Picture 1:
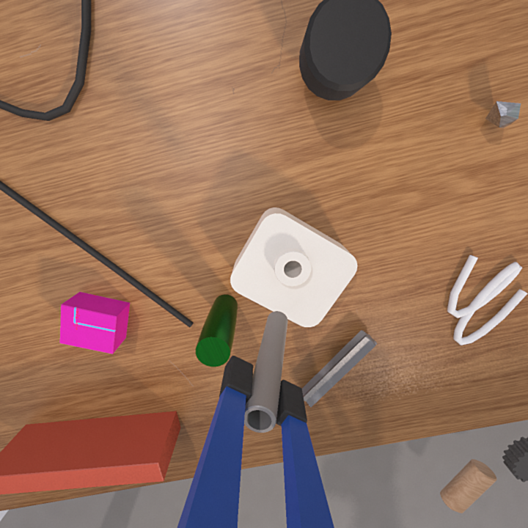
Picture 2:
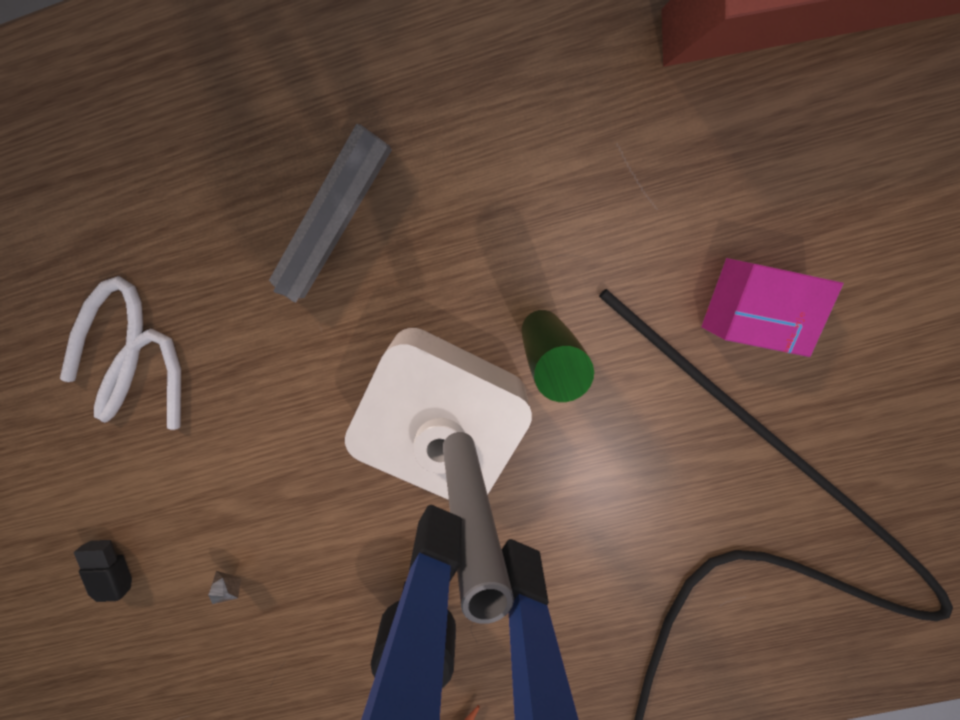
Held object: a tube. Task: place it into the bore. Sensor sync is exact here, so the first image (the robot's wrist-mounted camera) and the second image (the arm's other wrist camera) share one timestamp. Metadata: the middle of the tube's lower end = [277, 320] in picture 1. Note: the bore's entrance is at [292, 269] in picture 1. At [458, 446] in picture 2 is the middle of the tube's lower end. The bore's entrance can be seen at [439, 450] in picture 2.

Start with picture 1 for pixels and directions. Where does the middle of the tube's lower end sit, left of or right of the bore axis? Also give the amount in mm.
14 mm left
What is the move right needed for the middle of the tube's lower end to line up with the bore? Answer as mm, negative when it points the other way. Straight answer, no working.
14
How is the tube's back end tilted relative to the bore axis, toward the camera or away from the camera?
toward
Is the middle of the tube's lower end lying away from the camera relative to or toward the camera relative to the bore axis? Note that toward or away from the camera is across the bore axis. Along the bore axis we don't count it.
away
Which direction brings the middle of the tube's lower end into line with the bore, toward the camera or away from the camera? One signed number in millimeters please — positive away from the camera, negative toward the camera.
-17
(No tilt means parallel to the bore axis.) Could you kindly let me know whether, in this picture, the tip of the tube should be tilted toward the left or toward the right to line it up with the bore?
The tip should be tilted toward the left.
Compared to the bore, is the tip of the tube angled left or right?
Right.
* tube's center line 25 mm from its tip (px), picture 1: [272, 345]
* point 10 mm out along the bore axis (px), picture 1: [294, 274]
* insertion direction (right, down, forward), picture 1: [0.00, -0.32, 0.95]
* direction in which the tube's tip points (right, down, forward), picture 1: [0.13, -0.31, 0.94]
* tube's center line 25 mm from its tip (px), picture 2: [466, 485]
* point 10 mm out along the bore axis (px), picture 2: [437, 462]
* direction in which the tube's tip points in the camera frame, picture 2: [-0.13, -0.32, 0.94]
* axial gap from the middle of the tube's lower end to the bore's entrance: 32 mm
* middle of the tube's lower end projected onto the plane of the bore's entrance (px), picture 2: [462, 409]
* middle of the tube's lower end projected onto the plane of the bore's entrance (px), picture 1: [275, 296]
